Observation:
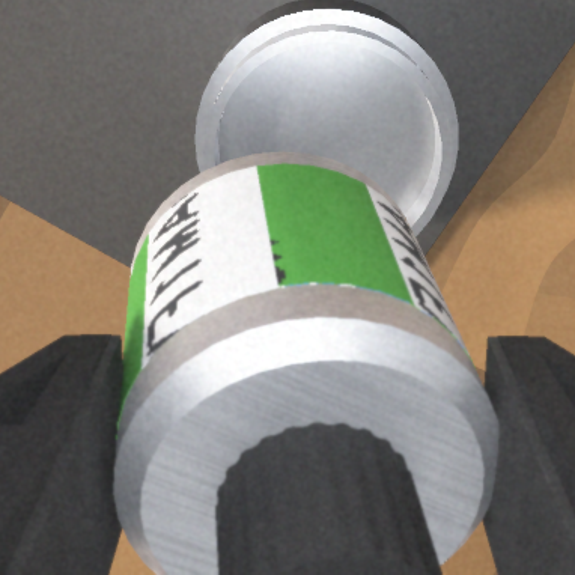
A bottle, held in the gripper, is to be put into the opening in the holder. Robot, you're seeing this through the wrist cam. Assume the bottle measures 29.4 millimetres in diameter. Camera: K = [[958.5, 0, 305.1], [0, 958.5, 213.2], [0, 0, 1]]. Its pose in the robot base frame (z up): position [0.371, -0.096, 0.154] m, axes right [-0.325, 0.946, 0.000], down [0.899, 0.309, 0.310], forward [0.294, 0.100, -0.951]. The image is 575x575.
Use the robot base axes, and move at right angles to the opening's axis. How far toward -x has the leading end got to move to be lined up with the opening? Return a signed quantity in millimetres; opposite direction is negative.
6
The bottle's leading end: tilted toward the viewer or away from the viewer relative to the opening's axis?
Toward
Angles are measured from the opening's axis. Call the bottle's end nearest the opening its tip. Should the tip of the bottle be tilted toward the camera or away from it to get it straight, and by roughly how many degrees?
Away from the camera, 9°
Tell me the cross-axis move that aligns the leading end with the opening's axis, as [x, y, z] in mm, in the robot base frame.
[-5.5, 4.6, 0.0]
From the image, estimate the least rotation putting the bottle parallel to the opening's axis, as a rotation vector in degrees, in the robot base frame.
[9, -7, 0]
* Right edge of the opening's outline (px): [441, 156]
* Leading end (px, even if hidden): [275, 274]
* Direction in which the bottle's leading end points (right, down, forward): [-0.12, -0.46, 0.88]
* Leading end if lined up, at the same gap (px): [335, 240]
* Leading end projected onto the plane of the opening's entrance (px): [282, 182]
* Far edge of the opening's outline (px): [326, 262]
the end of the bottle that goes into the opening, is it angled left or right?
left
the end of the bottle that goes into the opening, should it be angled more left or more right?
right
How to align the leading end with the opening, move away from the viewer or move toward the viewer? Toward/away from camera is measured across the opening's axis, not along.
Toward
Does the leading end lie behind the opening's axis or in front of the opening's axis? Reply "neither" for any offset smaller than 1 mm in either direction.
Behind
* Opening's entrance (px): [328, 156]
